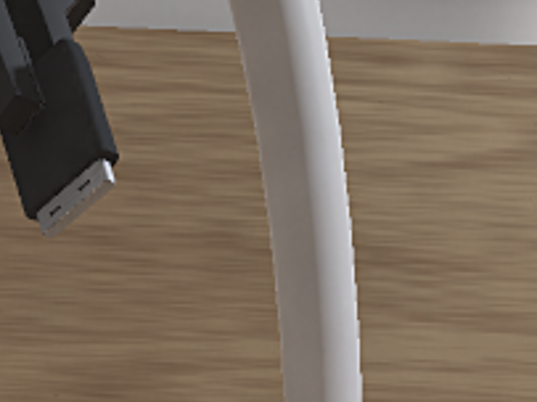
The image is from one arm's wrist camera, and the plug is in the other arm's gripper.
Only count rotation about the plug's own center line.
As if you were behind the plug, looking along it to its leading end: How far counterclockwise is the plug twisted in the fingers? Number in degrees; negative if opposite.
+5
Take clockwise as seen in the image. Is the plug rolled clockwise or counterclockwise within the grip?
Clockwise
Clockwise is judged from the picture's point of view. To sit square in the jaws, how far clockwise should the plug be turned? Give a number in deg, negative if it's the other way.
-5
